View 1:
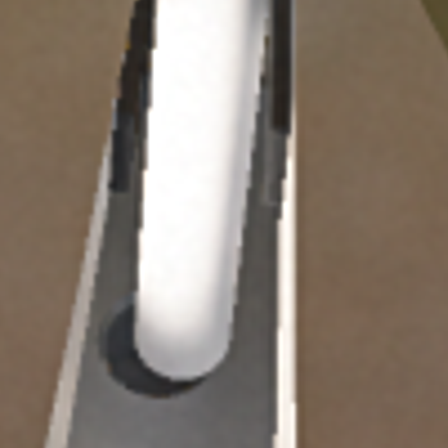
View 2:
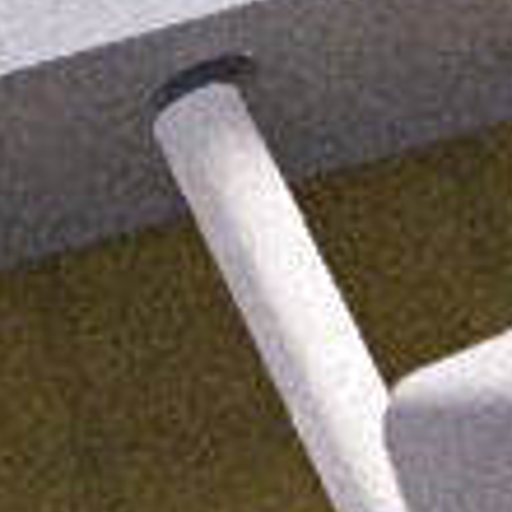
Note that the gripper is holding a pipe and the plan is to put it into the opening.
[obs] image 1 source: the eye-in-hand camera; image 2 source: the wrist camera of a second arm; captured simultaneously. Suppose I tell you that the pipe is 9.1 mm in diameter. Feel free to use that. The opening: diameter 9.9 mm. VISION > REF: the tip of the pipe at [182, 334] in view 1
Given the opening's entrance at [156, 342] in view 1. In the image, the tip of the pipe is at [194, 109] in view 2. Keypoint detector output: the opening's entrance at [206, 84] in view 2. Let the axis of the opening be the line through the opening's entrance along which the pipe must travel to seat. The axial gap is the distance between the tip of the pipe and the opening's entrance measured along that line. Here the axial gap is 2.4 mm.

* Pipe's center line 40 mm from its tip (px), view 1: [210, 45]
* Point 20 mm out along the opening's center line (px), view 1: [192, 210]
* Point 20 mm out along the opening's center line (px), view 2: [268, 263]
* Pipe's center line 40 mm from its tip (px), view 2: [364, 458]
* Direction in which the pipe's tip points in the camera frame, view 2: [-0.40, -0.90, 0.15]
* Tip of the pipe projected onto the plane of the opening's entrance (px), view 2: [187, 88]
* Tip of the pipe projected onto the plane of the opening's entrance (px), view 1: [178, 349]

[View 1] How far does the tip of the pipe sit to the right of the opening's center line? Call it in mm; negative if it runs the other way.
2.2

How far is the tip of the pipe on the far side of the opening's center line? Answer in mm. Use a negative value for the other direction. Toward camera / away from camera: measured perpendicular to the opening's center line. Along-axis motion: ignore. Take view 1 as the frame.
-0.2

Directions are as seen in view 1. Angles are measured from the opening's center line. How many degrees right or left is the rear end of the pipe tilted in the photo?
6° left.

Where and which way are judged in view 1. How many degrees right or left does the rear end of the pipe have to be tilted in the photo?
6° right.

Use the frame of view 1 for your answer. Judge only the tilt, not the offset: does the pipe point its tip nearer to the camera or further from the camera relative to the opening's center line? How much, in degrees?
Further, 1°

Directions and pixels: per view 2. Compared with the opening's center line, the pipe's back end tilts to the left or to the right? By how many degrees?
Right, 6°

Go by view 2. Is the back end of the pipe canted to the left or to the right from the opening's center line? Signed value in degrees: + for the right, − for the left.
6
